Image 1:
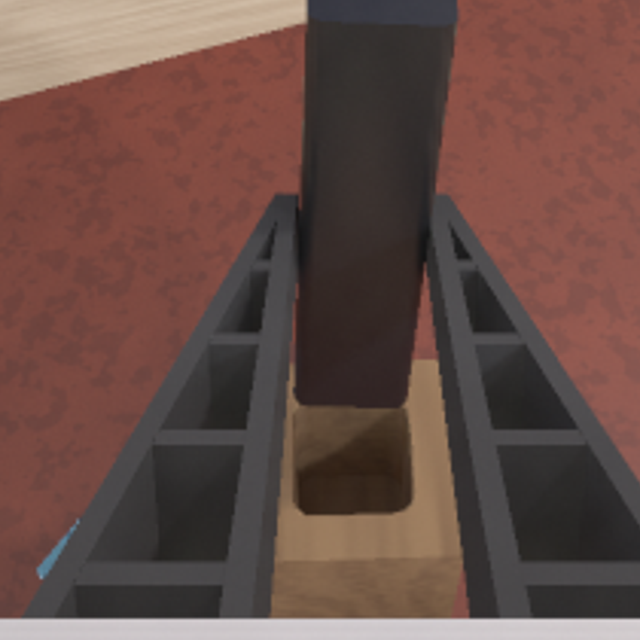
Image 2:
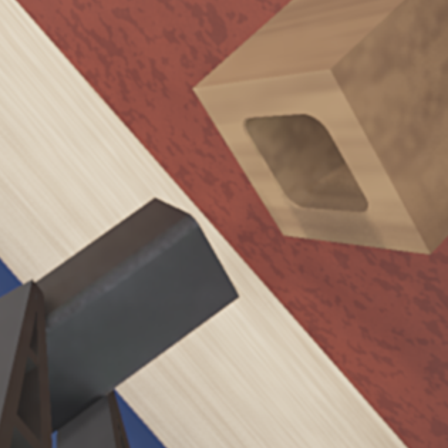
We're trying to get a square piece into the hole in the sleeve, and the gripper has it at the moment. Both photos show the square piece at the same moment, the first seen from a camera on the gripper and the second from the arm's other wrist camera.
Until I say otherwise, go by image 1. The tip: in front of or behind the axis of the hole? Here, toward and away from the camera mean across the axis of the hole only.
behind
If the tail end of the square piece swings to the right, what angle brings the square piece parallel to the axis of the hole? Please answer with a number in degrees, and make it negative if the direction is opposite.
-3
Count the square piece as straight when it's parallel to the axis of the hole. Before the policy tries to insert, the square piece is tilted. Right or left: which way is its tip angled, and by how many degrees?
Left, 3 degrees
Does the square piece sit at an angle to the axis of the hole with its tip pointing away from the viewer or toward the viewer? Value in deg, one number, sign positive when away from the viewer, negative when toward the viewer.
-11
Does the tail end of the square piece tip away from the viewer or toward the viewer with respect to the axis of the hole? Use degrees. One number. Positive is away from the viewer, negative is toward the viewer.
11
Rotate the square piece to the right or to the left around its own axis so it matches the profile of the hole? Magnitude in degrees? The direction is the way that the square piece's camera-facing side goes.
right, 2°
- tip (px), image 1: (350, 361)
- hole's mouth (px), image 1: (351, 455)
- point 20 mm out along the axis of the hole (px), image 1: (351, 398)
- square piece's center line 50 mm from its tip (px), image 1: (371, 103)
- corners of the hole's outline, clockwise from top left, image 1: (291, 402), (406, 398), (414, 511), (291, 515)
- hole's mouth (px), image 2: (303, 165)
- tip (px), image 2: (195, 246)
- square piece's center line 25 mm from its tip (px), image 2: (70, 336)
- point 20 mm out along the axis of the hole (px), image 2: (219, 245)
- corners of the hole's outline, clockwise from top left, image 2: (237, 119), (317, 114), (374, 214), (291, 208)
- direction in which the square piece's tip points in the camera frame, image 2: [0.81, -0.58, 0.08]
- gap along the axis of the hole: 21.0 mm
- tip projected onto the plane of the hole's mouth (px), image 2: (280, 165)
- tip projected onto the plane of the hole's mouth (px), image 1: (350, 422)
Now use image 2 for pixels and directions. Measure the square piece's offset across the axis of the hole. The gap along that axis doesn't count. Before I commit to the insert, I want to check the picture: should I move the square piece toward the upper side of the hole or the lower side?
Move it toward the lower side in the picture.
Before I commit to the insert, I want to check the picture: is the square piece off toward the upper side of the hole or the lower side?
It's off toward the upper side in the picture.
